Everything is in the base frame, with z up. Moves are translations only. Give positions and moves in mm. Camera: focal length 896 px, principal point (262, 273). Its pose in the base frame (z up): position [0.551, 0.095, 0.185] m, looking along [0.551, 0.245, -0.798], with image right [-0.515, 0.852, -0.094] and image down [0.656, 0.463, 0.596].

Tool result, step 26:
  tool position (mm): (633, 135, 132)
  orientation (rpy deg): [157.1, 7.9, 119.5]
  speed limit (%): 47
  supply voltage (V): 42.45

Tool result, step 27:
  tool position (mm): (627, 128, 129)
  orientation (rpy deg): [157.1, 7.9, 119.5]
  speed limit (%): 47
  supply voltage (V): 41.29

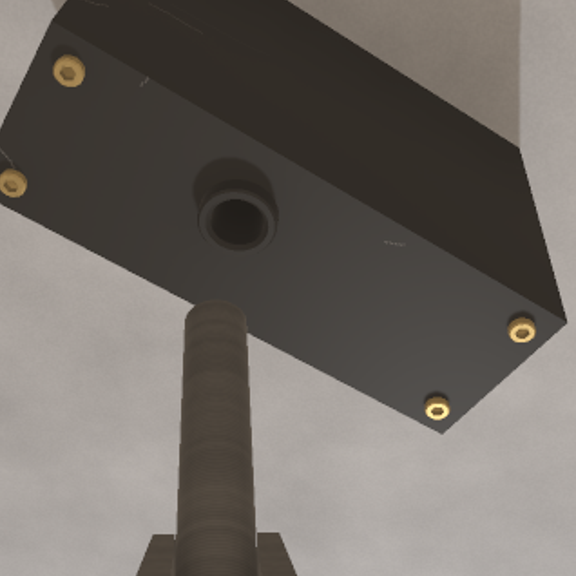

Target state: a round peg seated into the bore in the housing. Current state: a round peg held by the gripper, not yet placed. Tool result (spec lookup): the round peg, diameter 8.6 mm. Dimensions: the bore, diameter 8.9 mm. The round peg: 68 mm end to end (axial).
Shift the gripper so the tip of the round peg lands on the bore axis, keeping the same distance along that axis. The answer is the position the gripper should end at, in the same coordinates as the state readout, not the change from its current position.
(627, 128, 129)
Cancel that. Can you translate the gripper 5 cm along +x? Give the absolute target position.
(677, 128, 129)
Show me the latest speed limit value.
47%
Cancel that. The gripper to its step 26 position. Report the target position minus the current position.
(6, 7, 3)
